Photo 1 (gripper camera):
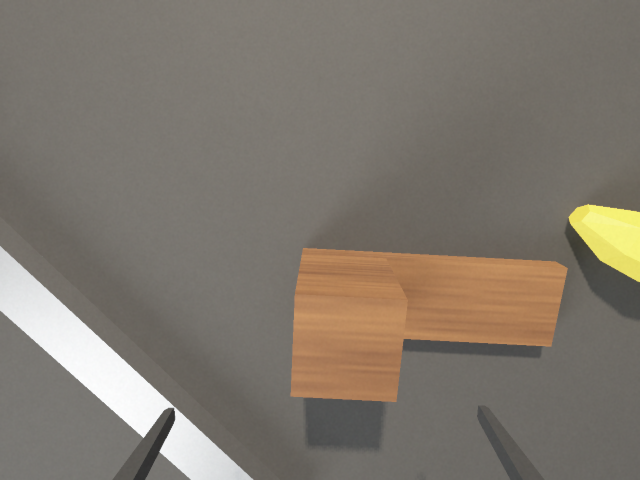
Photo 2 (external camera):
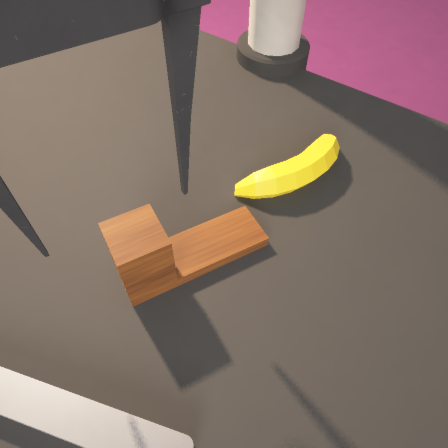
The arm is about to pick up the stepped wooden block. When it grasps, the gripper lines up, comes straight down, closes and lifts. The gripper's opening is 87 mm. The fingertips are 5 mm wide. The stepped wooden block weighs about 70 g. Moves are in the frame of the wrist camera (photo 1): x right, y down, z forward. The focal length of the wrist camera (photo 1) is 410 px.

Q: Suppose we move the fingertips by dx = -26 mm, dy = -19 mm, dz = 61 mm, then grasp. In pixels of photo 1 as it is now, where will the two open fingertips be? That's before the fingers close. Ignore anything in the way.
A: [164, 310] and [364, 308]

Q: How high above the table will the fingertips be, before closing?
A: 20 mm

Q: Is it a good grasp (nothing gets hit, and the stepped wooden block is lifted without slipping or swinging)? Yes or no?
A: No

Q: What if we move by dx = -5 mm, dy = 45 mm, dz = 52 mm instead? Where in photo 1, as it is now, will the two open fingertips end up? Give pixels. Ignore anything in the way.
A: [206, 468] and [416, 467]

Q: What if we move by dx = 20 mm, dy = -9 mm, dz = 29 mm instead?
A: [258, 355] and [502, 353]
